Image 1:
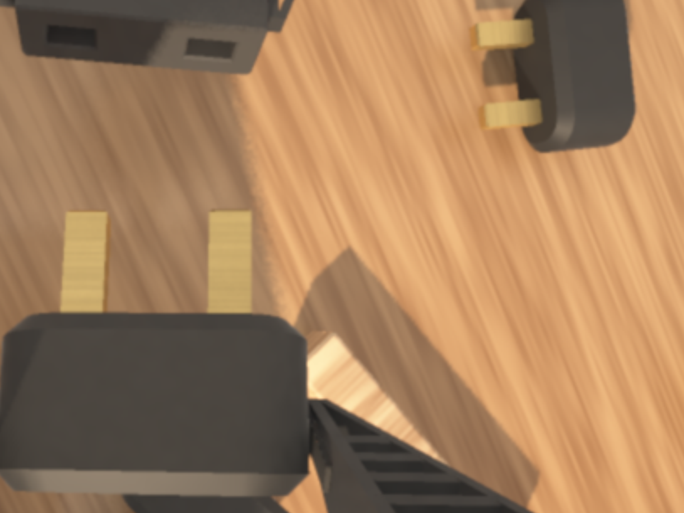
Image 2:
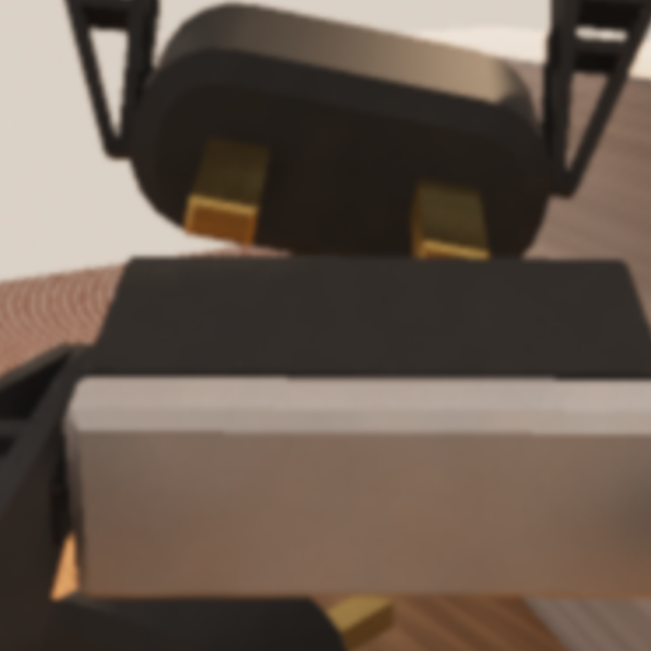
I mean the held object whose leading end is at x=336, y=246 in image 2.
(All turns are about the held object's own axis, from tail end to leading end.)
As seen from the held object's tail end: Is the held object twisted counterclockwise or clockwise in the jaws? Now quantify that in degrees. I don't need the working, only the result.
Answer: 7° counterclockwise
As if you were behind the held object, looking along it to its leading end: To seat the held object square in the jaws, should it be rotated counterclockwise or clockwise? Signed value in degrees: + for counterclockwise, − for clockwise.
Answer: -7
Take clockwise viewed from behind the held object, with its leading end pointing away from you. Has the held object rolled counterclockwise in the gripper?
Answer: yes
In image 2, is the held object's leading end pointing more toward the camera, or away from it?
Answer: toward
